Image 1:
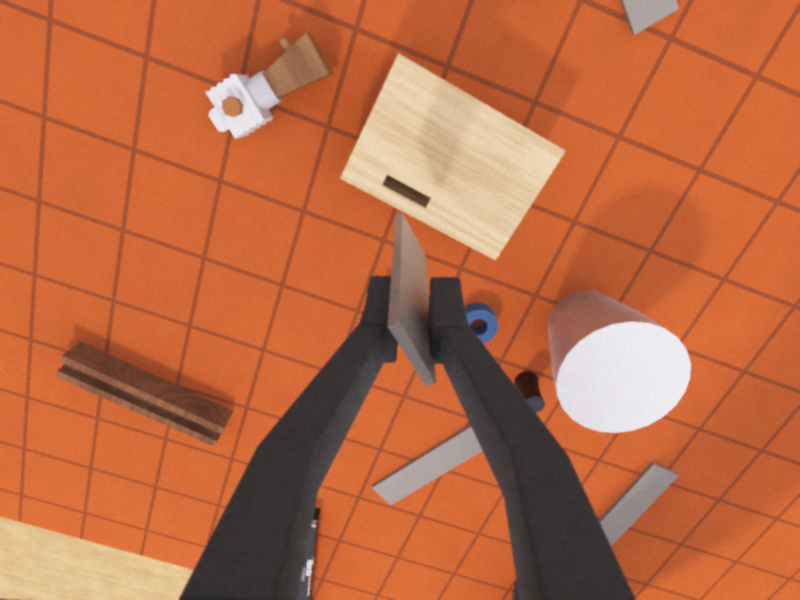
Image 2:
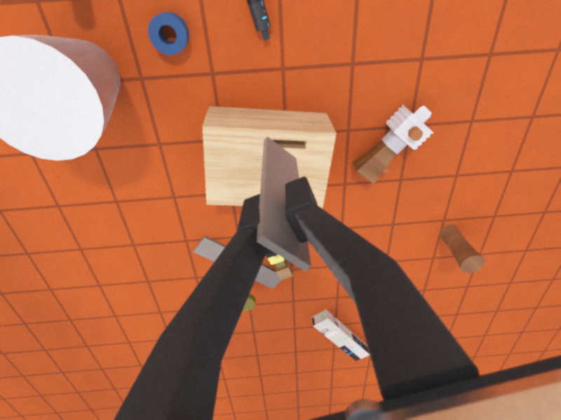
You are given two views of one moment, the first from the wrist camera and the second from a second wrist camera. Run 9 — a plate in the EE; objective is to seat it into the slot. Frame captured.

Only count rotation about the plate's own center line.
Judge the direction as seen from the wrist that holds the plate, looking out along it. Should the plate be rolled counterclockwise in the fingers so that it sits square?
no
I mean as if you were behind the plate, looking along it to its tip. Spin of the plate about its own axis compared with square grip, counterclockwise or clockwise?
counterclockwise
